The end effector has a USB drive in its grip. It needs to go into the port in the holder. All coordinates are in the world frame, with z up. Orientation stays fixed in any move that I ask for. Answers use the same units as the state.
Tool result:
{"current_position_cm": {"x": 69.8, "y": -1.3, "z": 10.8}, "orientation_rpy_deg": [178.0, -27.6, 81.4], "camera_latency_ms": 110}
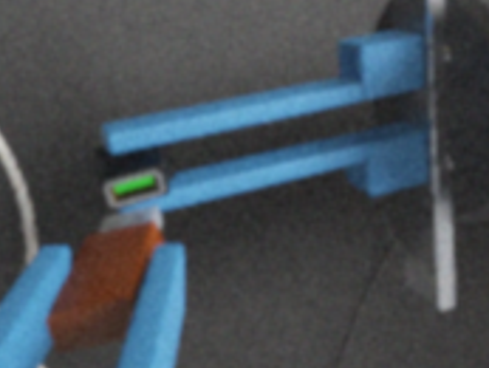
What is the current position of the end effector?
{"x": 69.8, "y": -1.3, "z": 10.8}
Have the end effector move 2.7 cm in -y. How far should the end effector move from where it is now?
{"x": 0.0, "y": -2.7, "z": 0.0}
